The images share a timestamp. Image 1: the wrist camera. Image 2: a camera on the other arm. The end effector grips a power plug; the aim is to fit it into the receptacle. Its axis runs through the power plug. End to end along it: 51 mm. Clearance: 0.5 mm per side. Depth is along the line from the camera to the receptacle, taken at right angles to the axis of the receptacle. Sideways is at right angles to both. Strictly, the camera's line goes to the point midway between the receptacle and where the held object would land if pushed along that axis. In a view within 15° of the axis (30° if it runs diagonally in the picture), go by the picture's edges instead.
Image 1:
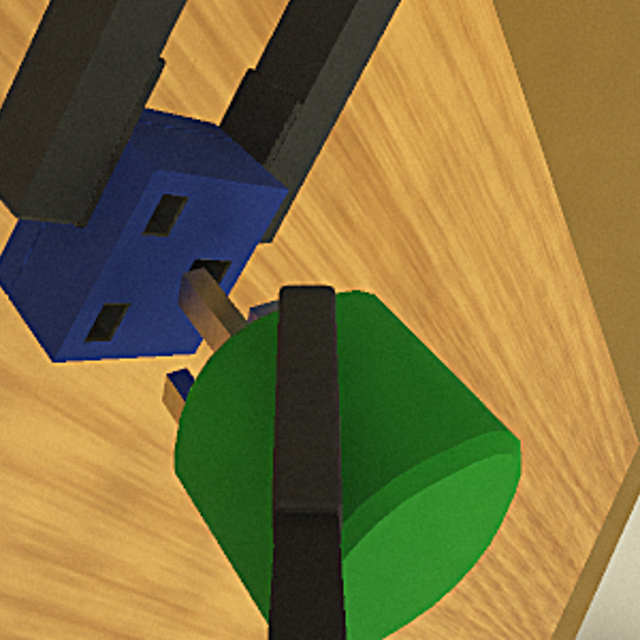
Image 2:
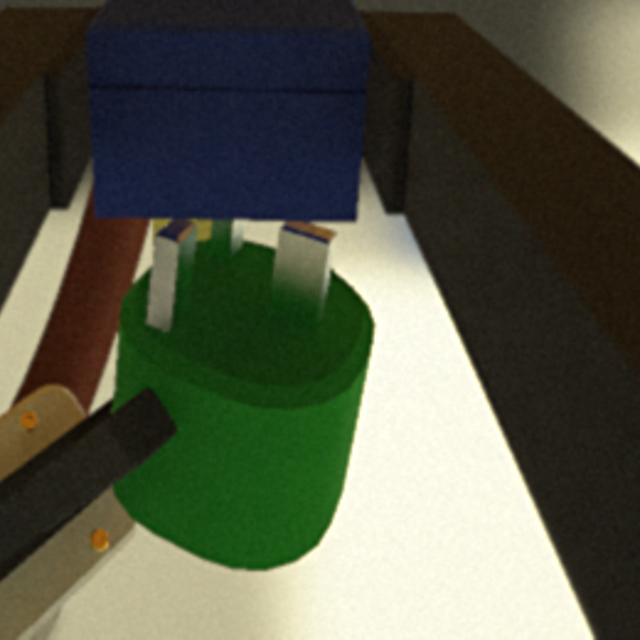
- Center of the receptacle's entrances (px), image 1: [177, 271]
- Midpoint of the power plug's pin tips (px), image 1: [229, 319]
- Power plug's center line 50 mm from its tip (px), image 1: [413, 552]
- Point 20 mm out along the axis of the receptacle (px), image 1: [243, 345]
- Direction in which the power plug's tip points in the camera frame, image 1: [-0.56, -0.49, 0.67]
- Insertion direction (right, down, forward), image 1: [-0.62, -0.51, 0.60]
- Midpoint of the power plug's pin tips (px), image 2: [263, 213]
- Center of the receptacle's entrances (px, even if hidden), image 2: [228, 153]
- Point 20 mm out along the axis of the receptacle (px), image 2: [227, 269]
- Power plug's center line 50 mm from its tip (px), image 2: [228, 462]
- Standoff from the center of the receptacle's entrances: 0.0111 m
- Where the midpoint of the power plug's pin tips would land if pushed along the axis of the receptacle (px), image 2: [265, 148]
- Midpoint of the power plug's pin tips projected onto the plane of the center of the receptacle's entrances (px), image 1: [194, 281]
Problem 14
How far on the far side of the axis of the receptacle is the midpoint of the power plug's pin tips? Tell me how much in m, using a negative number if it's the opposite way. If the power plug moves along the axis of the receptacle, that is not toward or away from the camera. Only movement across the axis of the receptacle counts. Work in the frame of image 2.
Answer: 0.0020
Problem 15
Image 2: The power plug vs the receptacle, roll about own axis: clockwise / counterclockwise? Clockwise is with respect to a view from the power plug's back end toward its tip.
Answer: Counterclockwise
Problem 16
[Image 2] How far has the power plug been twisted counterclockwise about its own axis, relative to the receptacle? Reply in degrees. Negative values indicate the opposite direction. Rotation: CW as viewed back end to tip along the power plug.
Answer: 22.5
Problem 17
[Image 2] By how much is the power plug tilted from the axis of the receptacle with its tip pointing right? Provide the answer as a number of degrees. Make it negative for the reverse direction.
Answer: 5.5
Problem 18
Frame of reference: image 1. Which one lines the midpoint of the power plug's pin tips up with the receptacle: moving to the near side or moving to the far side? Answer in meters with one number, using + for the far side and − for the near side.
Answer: -0.0057
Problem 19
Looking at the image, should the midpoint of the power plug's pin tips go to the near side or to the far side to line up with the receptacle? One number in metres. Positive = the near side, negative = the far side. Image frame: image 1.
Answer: 0.0057
